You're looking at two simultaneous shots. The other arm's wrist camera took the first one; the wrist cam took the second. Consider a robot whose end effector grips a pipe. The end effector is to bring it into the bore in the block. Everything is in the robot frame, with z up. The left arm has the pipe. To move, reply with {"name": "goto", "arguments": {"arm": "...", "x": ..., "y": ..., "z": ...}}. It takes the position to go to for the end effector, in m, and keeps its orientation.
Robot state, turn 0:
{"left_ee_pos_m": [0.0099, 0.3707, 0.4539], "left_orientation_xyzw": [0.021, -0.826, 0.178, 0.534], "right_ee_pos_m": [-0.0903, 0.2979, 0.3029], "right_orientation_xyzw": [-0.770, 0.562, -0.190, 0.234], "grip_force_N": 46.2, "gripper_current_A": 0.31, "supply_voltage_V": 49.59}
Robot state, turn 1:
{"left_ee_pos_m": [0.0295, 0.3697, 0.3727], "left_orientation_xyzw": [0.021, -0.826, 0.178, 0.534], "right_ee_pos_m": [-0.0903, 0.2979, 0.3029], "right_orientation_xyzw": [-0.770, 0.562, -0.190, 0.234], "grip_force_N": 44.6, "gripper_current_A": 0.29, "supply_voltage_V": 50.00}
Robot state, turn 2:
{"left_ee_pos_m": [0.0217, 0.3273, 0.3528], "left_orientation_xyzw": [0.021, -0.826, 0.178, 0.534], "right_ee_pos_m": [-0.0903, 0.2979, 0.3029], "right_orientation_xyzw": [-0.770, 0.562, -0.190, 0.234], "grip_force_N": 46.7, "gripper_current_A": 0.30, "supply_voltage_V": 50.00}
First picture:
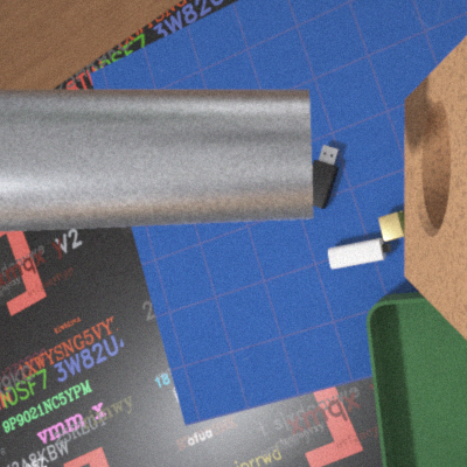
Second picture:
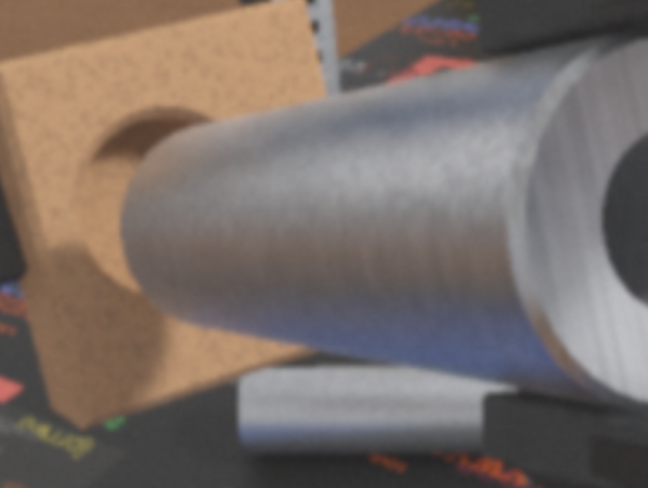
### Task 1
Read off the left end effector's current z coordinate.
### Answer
0.3528 m
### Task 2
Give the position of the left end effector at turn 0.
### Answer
[0.0099, 0.3707, 0.4539]
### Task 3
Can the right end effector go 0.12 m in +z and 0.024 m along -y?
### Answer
{"name": "goto", "arguments": {"arm": "right", "x": -0.0903, "y": 0.2739, "z": 0.4229}}
